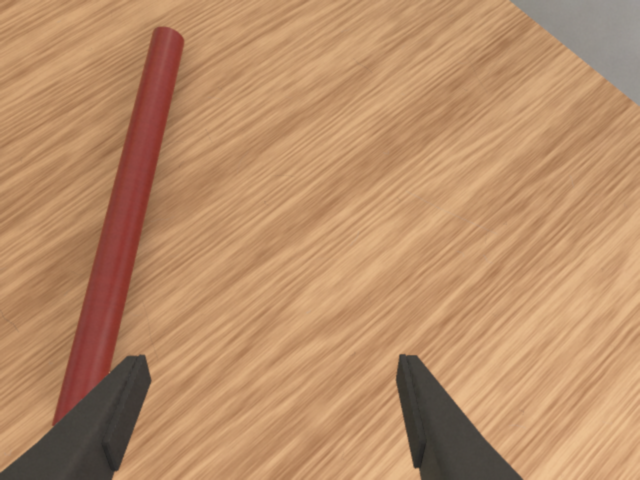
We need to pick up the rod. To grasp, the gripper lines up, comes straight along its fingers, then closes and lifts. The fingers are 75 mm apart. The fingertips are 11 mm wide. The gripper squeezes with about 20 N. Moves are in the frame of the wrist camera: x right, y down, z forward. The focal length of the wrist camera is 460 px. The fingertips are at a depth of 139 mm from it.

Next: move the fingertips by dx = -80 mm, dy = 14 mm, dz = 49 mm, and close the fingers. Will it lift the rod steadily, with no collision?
Yes.

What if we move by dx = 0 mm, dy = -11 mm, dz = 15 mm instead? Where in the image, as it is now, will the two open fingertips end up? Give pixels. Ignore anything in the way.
[165, 320] and [389, 320]

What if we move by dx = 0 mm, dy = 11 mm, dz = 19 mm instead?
[169, 384] and [387, 383]

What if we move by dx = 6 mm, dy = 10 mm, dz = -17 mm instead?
[149, 422] and [431, 421]
